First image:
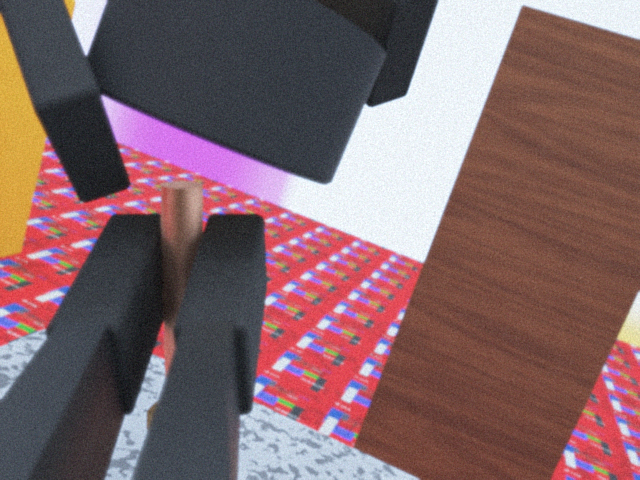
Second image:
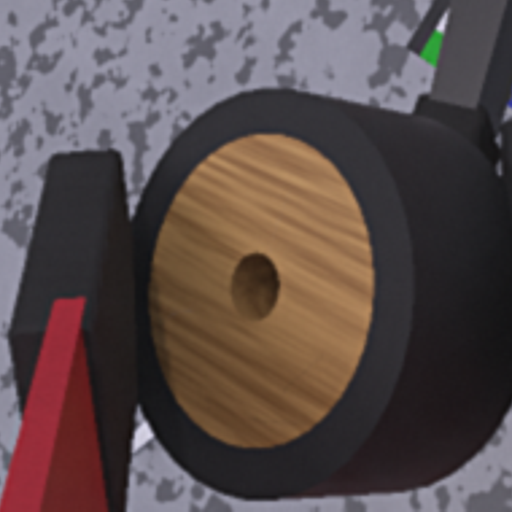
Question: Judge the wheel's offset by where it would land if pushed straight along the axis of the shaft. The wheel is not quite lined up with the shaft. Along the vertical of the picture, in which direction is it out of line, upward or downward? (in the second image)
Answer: Downward

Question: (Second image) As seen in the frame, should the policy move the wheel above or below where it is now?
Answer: Above

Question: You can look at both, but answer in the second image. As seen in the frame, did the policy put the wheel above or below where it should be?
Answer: Below

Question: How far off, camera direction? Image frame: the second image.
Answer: 4 mm too far from the camera.

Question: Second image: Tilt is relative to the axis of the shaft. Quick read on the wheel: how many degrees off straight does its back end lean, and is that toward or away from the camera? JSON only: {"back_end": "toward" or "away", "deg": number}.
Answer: {"back_end": "away", "deg": 20.5}

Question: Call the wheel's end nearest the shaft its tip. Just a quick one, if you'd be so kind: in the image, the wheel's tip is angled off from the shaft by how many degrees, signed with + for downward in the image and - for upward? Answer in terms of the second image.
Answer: -8.2°
